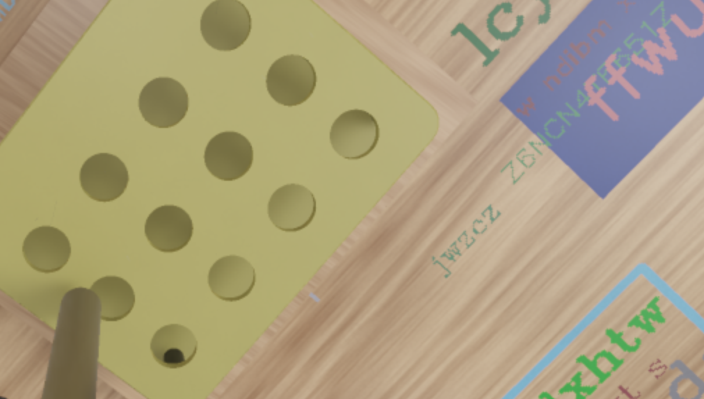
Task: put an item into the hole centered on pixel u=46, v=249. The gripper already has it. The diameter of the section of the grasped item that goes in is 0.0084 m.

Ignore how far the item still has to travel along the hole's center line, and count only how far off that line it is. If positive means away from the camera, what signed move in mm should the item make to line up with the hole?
-9.2 mm

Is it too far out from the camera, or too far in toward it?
Too far out from the camera, 9.2 mm.

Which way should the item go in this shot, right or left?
It should go left.

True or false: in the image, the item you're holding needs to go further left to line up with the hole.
True

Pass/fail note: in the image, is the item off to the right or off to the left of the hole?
Off to the right
